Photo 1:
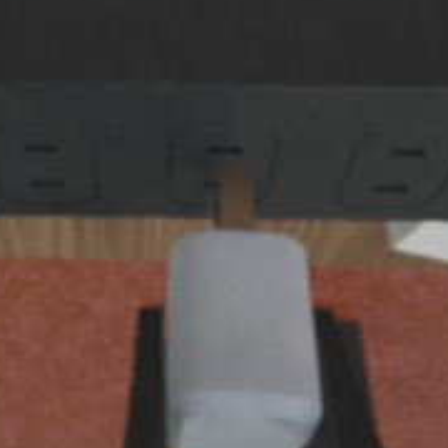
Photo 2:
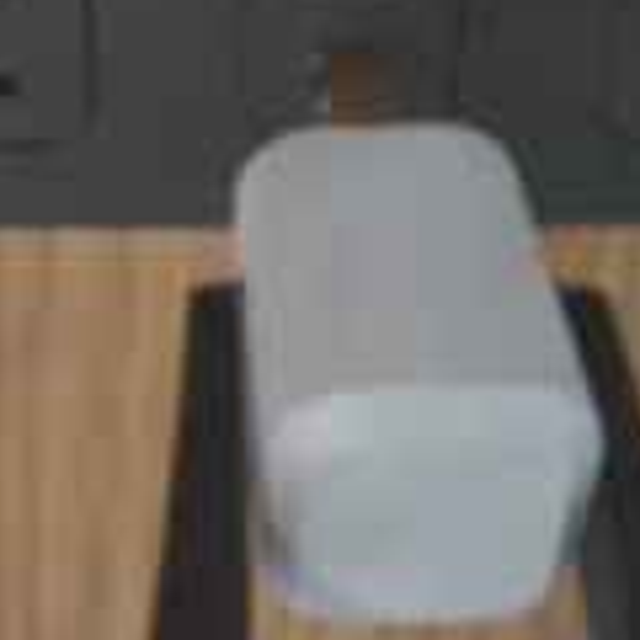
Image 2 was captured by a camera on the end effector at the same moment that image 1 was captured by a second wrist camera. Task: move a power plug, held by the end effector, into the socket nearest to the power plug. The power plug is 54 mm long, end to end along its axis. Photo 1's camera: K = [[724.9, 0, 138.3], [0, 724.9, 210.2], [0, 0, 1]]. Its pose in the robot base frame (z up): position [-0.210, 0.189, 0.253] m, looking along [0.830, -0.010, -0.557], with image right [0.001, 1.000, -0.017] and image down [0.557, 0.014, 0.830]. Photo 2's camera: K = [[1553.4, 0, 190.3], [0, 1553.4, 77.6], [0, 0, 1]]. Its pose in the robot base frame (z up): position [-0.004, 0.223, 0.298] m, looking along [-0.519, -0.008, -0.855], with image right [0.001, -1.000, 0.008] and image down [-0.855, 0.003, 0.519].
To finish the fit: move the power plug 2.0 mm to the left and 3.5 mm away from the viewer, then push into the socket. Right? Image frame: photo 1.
No. Tilt the power plug's back end 5 degrees away from the viewer, pivoting on its tip. Then make that move, and guide it straight in.
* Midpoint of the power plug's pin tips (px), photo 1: [231, 185]
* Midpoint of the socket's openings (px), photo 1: [220, 170]
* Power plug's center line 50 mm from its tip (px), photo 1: [238, 416]
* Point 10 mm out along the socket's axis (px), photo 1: [222, 208]
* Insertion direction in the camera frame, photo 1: [0.02, -0.83, 0.56]
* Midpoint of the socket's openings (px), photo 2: [351, 34]
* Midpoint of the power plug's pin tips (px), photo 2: [340, 98]
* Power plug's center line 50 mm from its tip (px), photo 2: [422, 490]
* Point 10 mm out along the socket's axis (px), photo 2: [361, 84]
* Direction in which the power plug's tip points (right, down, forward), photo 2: [-0.04, -0.58, 0.81]
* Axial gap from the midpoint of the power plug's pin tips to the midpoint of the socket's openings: 6.8 mm
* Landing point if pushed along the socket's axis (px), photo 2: [335, 64]
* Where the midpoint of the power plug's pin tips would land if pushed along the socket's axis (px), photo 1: [229, 159]
